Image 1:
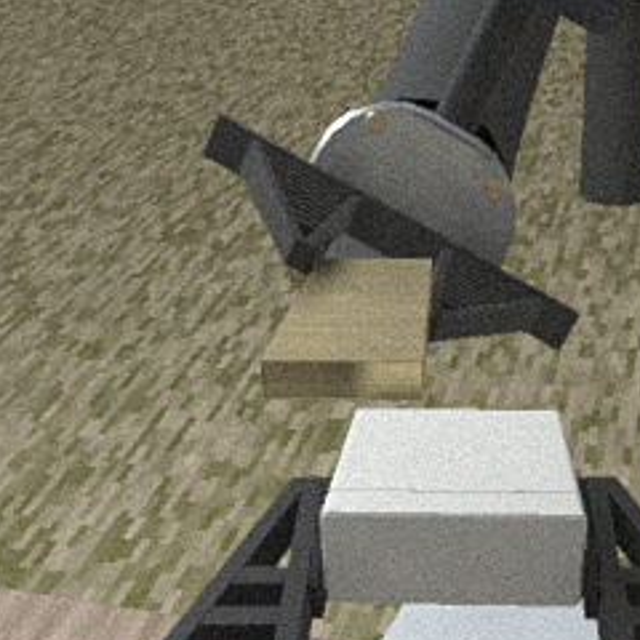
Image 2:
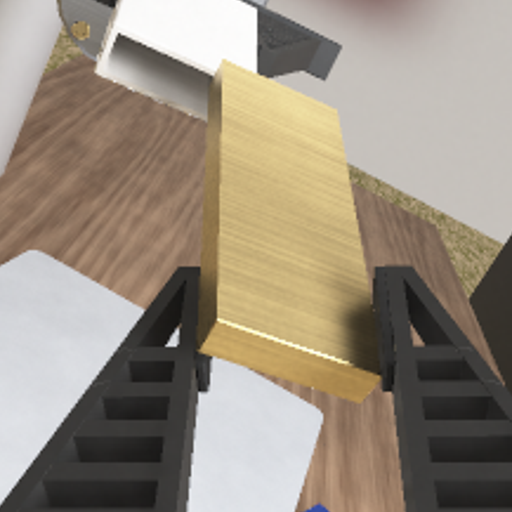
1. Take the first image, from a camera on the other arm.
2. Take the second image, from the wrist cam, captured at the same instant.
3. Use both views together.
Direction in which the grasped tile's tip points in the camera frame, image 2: [-0.03, -0.68, 0.74]
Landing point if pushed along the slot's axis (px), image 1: (337, 392)
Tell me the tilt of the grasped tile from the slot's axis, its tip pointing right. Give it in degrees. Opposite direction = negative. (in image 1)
2
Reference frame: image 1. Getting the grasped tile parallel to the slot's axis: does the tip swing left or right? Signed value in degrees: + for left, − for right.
2
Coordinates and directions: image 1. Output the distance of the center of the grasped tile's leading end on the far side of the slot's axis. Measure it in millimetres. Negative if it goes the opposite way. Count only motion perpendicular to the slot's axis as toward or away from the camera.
-4.0
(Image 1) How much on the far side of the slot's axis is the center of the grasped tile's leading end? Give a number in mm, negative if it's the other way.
-4.0
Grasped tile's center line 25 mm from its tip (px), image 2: (279, 175)
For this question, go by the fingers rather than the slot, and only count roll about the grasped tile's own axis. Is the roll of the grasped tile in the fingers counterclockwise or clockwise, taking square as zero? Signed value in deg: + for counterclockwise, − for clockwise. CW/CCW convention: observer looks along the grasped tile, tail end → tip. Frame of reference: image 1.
-28
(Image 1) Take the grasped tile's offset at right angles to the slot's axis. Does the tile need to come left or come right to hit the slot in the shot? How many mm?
Right, 17.6 mm
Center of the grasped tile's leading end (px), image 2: (273, 97)
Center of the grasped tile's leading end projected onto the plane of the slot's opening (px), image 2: (273, 83)
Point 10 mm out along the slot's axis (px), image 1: (458, 422)
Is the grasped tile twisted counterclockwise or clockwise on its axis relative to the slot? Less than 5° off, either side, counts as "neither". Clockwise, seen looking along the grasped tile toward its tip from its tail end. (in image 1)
neither
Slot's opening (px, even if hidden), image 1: (457, 446)
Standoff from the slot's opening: 5.2 mm
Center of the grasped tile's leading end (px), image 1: (342, 380)
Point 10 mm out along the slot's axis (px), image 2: (170, 108)
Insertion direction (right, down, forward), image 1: [-0.04, 0.42, -0.91]
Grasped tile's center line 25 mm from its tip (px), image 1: (358, 330)
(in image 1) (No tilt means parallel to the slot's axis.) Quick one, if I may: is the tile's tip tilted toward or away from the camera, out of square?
Away
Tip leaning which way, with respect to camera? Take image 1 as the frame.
Away from the camera.
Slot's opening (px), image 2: (175, 80)
